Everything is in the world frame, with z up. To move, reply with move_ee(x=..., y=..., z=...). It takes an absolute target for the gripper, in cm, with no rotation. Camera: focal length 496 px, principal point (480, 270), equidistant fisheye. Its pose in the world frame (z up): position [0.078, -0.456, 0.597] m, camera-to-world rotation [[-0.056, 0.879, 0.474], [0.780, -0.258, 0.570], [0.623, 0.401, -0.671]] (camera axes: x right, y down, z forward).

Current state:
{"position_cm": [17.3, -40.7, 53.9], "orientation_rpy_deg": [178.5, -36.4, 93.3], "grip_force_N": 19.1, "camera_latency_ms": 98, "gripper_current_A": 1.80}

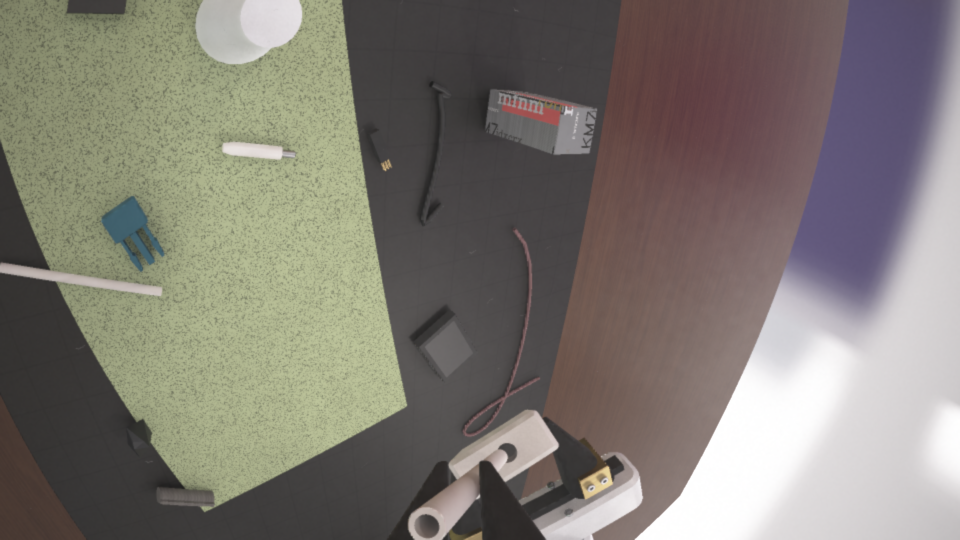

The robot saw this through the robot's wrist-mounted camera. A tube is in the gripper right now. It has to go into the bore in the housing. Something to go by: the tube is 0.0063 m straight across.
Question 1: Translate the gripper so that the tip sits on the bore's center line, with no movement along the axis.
move_ee(x=17.2, y=-40.4, z=54.0)
